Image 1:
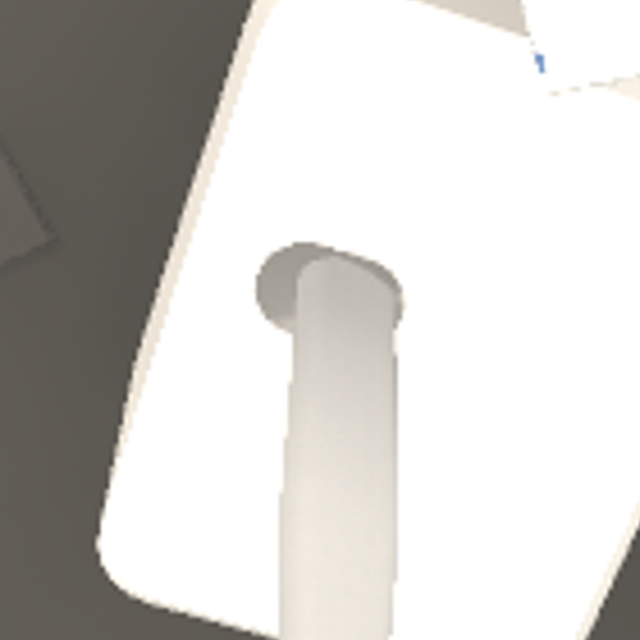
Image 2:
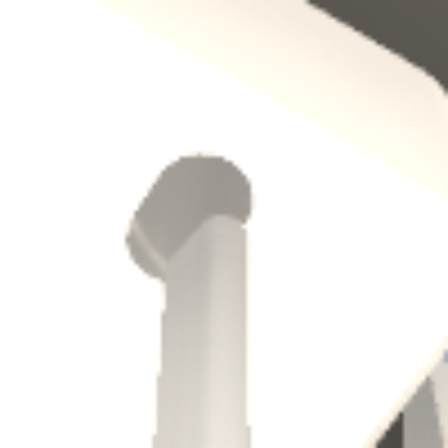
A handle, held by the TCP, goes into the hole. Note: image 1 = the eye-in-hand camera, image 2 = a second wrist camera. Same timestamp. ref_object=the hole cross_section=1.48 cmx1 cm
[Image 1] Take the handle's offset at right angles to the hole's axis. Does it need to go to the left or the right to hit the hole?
left
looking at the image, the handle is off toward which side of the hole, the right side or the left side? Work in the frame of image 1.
the right side
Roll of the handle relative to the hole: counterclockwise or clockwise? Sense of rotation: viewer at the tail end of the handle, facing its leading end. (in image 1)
clockwise
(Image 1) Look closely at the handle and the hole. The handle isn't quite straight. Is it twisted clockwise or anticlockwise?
clockwise
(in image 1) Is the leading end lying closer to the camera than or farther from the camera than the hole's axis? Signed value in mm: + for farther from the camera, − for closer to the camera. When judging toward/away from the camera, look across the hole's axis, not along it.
-2.2
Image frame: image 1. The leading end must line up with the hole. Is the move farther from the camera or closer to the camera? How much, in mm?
2.2 mm farther
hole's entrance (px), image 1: (329, 296)
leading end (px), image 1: (347, 276)
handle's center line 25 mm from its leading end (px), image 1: (343, 390)
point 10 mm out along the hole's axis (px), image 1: (328, 337)
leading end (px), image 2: (207, 239)
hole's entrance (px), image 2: (189, 219)
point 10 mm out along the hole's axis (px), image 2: (189, 261)
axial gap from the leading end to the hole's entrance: 0.2 mm
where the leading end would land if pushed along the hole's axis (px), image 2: (207, 239)
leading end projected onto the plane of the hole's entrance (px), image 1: (347, 276)
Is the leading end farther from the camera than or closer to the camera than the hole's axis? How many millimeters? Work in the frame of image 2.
2.2 mm farther
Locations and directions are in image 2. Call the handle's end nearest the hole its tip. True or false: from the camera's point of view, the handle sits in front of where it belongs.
False
